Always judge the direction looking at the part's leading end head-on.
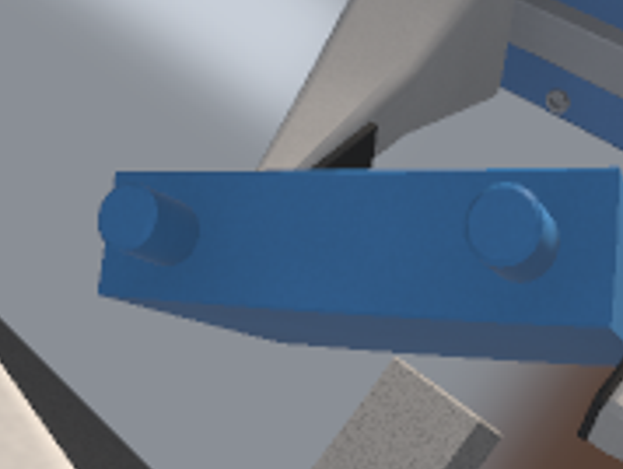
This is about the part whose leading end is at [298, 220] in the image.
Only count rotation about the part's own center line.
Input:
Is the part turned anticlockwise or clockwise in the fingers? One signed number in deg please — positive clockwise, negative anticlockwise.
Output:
-28
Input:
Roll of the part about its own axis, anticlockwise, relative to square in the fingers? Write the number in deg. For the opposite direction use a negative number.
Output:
+28
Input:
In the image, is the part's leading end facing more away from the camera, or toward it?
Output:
toward
